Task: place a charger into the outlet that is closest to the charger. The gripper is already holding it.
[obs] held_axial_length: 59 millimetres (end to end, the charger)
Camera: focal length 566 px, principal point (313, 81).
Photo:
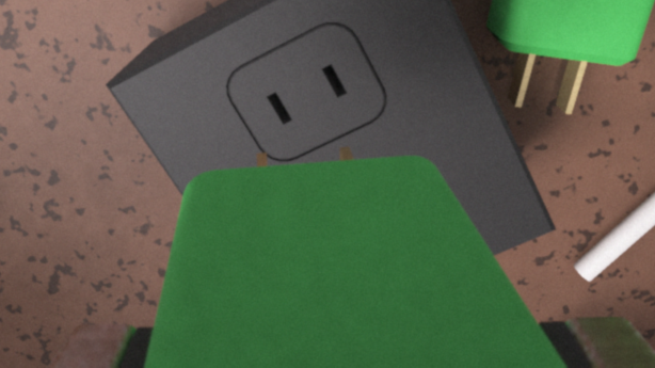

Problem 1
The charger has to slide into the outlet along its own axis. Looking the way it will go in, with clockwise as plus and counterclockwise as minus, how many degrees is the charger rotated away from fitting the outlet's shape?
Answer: +26°
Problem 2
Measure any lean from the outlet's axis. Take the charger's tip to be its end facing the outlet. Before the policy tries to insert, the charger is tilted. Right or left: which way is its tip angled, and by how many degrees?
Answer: Left, 7 degrees
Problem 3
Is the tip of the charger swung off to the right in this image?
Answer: No.
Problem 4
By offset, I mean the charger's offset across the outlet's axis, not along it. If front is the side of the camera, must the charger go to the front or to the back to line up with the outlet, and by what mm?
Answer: To the front, 1 mm.
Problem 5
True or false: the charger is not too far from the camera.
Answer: False
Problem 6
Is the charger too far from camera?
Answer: Yes
